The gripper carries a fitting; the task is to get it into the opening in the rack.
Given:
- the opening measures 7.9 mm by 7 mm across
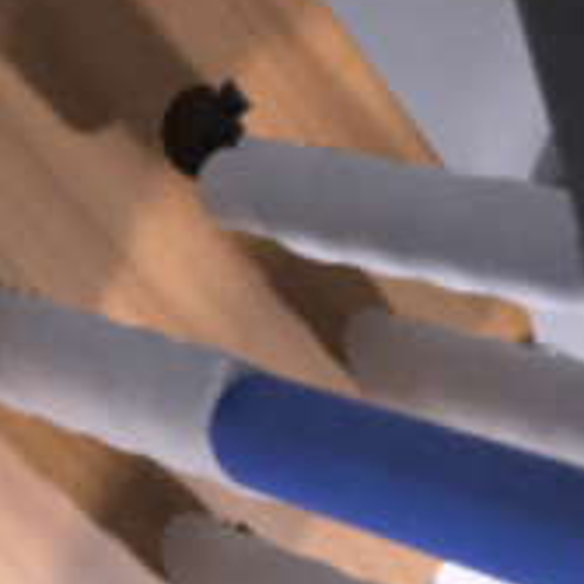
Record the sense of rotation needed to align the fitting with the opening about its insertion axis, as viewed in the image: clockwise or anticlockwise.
clockwise
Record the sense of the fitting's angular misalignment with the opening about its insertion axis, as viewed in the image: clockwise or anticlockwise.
anticlockwise
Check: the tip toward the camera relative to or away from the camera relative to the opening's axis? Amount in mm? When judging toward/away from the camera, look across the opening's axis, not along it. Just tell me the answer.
3.4 mm toward
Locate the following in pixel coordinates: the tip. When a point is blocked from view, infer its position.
x=230, y=187
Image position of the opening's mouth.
x=203, y=132
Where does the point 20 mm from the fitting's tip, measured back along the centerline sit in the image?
x=368, y=213
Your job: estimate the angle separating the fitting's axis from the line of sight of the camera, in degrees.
30
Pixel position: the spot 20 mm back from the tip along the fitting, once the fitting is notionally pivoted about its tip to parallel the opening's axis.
x=368, y=213
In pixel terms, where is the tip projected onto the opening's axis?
x=275, y=144
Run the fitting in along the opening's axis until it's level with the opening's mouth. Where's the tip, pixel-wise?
x=159, y=174
